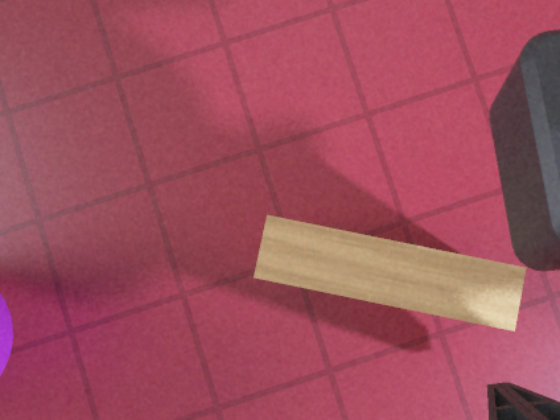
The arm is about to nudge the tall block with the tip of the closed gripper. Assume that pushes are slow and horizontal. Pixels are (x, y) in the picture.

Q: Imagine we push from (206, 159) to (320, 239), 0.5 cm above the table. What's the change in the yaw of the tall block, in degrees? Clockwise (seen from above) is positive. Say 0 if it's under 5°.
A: -19
